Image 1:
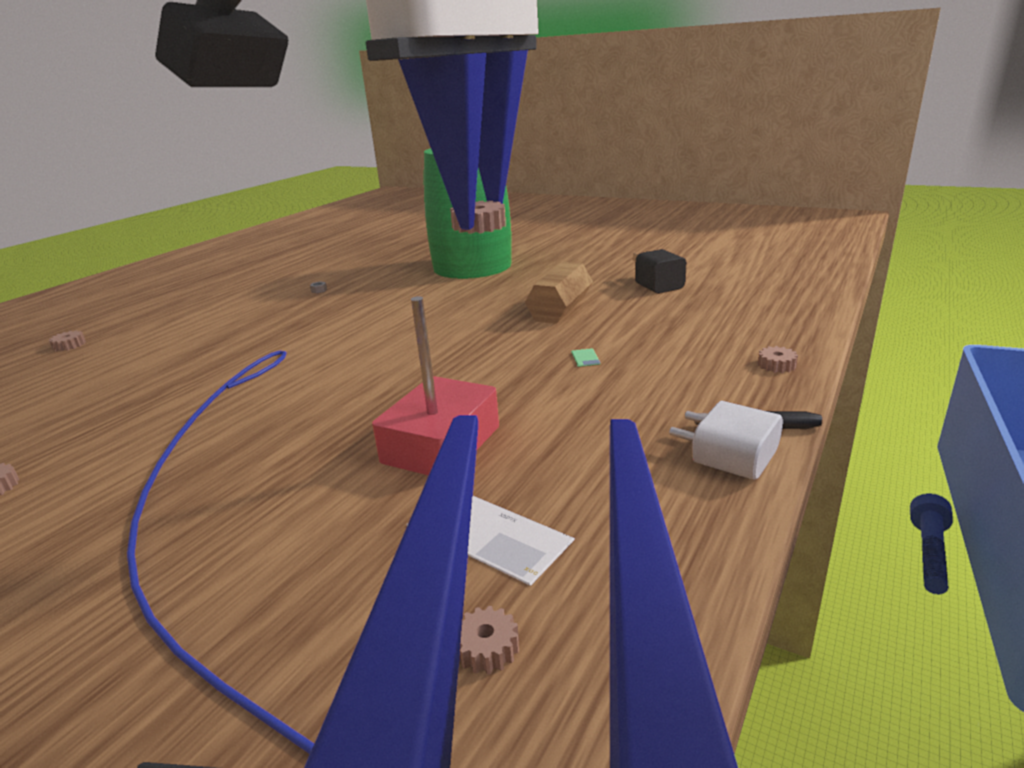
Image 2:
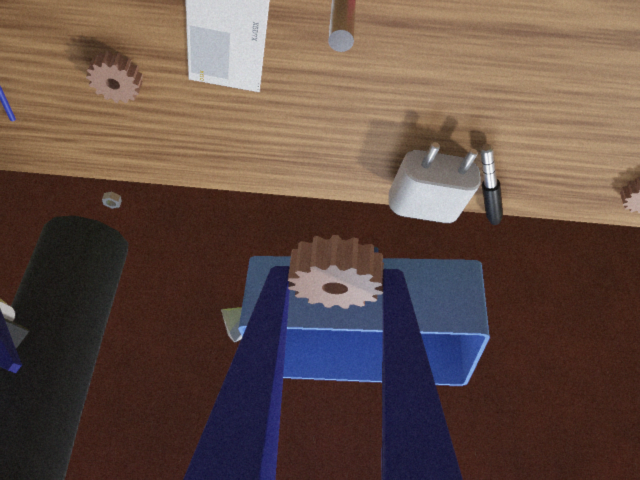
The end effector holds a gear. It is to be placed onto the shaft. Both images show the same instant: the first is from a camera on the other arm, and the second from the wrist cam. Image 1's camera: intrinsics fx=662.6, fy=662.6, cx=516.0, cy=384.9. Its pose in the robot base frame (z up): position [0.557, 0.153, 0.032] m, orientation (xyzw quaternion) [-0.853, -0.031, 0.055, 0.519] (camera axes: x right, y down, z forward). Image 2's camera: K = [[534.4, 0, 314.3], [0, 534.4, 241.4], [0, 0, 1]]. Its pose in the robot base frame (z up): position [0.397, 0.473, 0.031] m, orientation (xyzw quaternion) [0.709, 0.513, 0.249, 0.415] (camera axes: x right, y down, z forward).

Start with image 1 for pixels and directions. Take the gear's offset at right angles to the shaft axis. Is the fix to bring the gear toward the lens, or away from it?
Away from the lens, 19 mm.
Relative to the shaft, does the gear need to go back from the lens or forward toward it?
Back from the lens, 19 mm.
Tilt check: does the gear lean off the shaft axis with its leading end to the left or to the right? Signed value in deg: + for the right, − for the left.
-1
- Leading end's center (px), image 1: (479, 226)
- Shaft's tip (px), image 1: (416, 298)
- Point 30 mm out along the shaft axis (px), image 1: (408, 235)
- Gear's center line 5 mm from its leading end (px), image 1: (478, 214)
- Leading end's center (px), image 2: (337, 259)
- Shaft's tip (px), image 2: (341, 41)
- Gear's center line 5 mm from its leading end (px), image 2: (335, 277)
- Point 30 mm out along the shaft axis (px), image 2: (333, 139)
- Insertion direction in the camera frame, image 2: [0.07, -0.84, 0.53]
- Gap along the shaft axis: 36 mm
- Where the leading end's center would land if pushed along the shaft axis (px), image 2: (343, 150)
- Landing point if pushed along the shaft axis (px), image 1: (486, 305)
